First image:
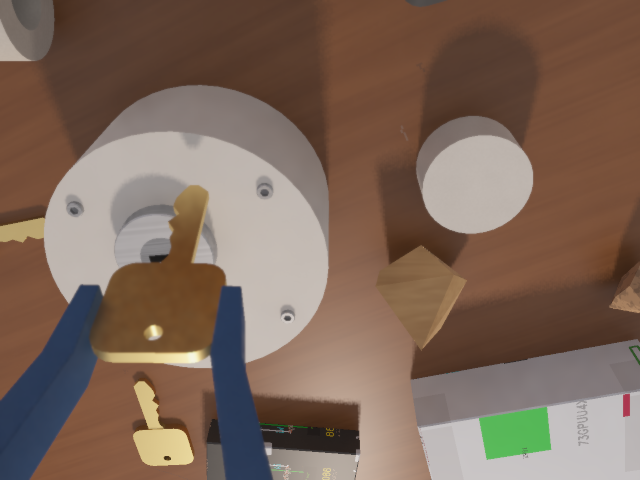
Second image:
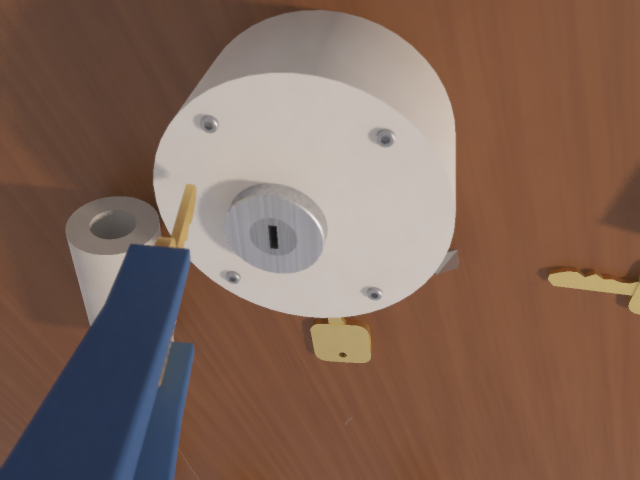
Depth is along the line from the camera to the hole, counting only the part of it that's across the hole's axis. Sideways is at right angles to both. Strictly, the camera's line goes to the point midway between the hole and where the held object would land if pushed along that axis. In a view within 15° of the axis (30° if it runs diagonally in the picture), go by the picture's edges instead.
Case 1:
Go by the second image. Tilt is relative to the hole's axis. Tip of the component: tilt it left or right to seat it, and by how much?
Right by 9°
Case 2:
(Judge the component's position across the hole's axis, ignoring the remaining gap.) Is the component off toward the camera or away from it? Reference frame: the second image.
toward
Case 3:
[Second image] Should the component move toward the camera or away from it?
away
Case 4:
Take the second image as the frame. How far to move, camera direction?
4.3 mm away from the camera.
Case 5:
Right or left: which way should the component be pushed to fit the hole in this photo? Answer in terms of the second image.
It should be pushed to the right.
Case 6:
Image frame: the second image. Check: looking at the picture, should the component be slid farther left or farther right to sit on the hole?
Farther right
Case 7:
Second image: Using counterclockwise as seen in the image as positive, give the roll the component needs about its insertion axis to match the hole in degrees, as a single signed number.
7
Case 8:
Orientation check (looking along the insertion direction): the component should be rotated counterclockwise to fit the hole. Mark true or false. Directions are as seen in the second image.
True
